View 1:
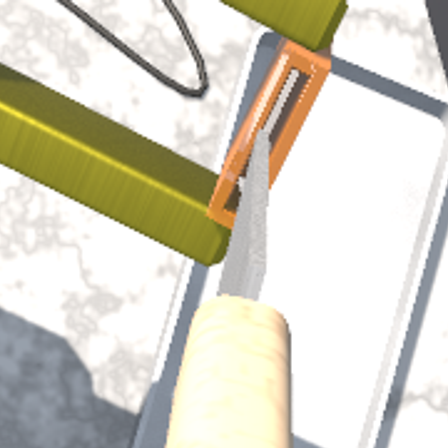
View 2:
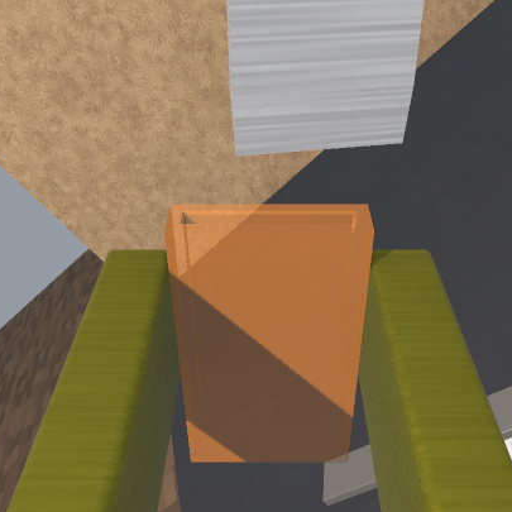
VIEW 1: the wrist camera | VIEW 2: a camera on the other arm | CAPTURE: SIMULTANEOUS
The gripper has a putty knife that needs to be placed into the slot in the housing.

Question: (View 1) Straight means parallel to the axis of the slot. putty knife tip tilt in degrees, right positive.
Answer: -3.0

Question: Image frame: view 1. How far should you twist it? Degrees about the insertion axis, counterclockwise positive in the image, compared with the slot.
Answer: -12.0

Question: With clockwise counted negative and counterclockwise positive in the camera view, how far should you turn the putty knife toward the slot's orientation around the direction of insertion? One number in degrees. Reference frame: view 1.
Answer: -12.0°

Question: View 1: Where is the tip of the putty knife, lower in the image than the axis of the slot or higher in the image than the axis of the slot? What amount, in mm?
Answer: 6 mm lower

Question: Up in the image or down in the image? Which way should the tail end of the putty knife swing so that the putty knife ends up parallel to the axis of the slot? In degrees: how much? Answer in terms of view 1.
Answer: 1.4 deg up

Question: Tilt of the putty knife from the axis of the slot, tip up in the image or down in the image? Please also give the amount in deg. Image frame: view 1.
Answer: 1.4 deg up

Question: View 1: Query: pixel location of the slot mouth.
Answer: (265, 146)

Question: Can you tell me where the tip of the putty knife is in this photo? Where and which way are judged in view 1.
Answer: (243, 202)

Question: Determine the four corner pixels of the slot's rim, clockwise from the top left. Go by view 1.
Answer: (292, 69), (309, 78), (240, 218), (224, 209)

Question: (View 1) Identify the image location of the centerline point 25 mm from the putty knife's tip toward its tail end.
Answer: (239, 253)

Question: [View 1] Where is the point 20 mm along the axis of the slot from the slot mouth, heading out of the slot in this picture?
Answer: (257, 177)

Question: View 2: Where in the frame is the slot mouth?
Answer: (269, 217)

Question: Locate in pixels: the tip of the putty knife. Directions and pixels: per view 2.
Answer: (320, 148)

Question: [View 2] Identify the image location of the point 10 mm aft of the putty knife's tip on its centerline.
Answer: (323, 72)

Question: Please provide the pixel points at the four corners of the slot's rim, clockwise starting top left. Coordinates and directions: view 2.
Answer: (185, 211), (353, 211), (355, 222), (182, 222)

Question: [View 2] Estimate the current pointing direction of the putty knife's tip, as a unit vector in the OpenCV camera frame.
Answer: [0.00, 0.82, 0.57]

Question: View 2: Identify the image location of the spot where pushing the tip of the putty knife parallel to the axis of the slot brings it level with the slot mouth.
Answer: (316, 216)

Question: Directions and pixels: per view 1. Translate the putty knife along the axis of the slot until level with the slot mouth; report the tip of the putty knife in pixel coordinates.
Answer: (248, 185)

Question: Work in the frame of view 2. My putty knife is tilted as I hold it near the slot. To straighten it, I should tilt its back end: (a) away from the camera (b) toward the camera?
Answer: b
